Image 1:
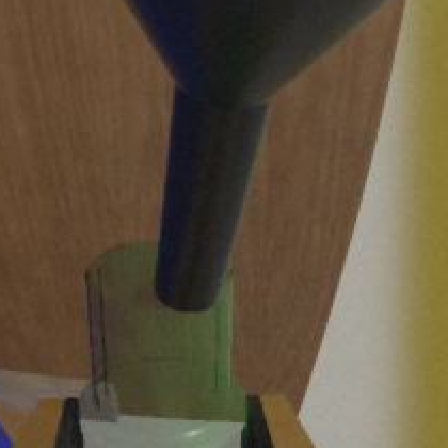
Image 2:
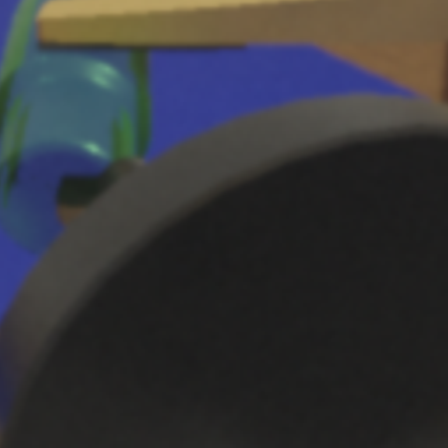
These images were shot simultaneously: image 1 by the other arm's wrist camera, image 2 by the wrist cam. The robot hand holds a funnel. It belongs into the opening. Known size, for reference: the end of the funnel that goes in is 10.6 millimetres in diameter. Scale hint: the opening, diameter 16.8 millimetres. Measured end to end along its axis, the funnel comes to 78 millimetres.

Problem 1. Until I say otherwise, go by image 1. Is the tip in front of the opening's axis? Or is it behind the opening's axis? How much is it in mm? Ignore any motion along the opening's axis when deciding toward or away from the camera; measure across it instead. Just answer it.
9.6 mm in front
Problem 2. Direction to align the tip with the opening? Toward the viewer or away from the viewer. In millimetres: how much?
9.6 mm away
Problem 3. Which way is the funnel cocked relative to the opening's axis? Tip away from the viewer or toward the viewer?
away
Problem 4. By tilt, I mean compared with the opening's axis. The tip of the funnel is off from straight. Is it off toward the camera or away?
away
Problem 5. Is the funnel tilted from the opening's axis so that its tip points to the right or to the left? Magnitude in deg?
7.6 degrees left
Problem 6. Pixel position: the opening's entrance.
[158, 269]
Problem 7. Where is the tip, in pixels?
[187, 289]
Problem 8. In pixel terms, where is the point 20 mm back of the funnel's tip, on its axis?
[210, 162]
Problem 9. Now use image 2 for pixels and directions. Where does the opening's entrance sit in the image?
[61, 202]
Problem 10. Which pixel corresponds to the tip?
[127, 184]
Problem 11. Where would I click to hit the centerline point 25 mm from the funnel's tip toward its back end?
[180, 250]
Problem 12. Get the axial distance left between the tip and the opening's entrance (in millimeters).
1.9
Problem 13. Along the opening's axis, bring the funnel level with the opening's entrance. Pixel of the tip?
[127, 178]
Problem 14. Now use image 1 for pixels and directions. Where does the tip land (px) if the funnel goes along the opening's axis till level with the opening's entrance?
[187, 302]
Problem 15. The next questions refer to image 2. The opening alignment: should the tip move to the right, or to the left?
left
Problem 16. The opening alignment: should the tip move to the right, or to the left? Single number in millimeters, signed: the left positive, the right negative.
+9.0
